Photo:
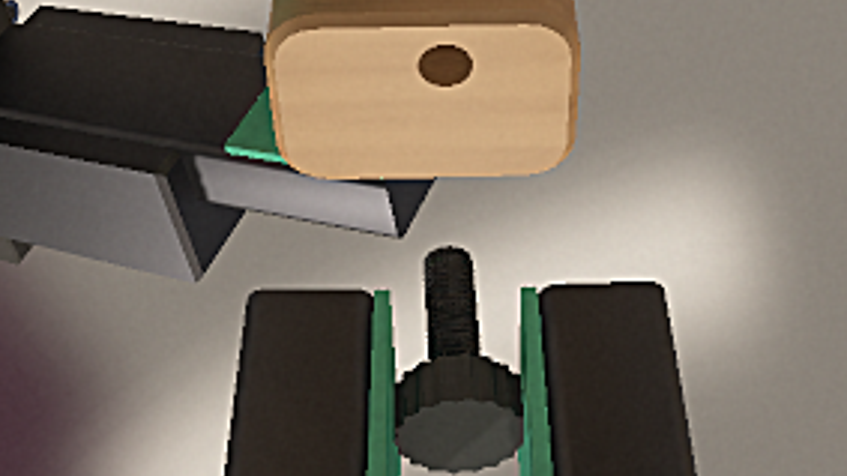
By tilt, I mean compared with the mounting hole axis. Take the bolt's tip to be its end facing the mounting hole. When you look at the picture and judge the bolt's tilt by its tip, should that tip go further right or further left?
The tip should go further right.

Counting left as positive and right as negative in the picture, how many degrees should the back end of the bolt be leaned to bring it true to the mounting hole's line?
2°

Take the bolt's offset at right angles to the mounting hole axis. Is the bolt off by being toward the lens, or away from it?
Away from the lens, 1.2 mm.

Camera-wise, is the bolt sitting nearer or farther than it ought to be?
farther
